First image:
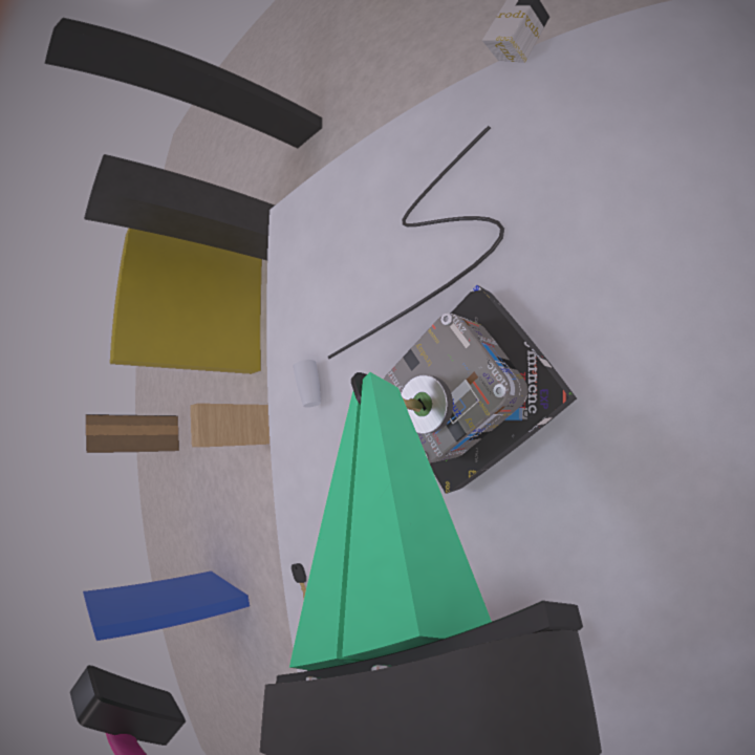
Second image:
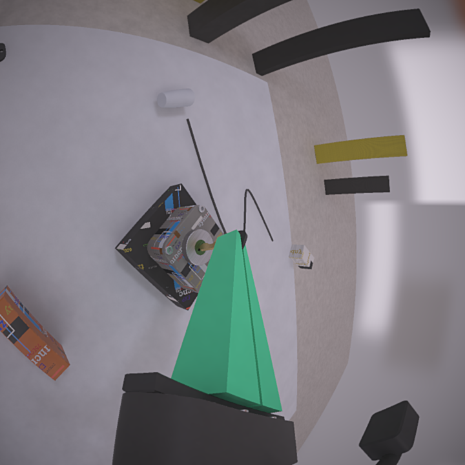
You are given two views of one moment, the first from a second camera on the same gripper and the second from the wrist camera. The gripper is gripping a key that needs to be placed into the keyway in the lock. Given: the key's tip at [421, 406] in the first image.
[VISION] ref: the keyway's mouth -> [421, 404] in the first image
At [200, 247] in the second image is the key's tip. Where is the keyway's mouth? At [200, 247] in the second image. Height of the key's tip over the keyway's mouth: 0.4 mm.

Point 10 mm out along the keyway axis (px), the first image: [410, 404]
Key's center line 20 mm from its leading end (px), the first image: [393, 398]
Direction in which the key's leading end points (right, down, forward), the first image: [0.76, 0.22, 0.61]
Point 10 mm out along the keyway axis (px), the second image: [208, 248]
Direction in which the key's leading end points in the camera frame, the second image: [-0.84, 0.14, 0.52]
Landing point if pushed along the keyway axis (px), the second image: [199, 247]
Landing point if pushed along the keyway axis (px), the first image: [421, 406]
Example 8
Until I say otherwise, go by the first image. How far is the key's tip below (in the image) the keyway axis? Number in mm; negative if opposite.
1.1
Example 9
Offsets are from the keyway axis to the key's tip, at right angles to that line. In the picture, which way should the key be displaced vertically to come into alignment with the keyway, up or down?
Up
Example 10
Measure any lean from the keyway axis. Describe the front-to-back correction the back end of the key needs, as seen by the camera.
Leaning toward the camera
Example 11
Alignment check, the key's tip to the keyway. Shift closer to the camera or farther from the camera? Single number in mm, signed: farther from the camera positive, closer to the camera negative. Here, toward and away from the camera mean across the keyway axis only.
-0.2
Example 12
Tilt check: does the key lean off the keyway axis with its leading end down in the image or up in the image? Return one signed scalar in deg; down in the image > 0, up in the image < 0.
11
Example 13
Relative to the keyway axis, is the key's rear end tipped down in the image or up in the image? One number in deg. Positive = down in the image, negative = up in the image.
-11
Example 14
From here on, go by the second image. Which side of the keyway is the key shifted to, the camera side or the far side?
The camera side, 1.2 mm.
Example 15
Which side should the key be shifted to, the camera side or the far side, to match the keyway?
The far side, 1.2 mm.
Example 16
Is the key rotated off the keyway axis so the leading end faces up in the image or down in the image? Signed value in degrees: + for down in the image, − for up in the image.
11
